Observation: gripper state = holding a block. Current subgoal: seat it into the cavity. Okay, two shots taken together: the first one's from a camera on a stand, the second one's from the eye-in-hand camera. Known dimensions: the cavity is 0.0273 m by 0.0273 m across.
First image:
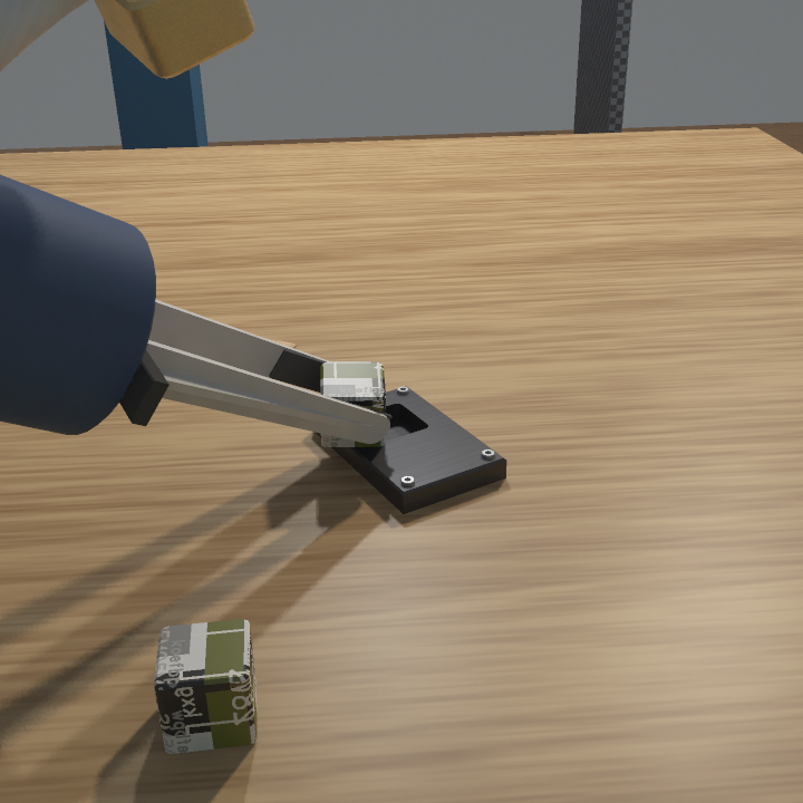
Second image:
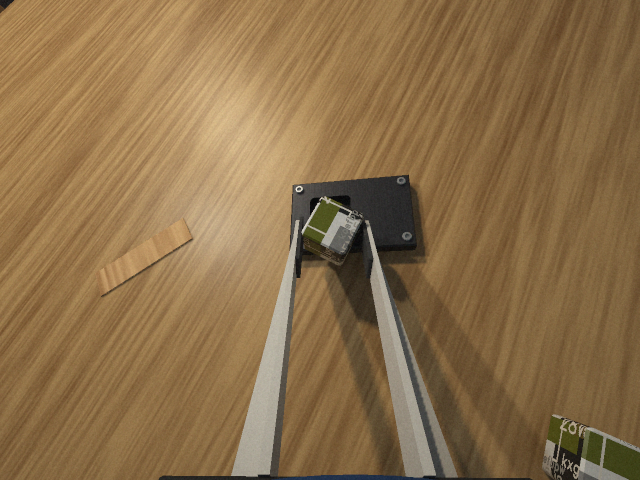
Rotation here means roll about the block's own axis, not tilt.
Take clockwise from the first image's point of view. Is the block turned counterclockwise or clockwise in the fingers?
Clockwise
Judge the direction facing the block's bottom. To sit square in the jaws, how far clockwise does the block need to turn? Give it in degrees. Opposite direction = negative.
27
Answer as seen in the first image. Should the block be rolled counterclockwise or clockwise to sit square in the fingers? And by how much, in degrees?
Counterclockwise, 27 deg
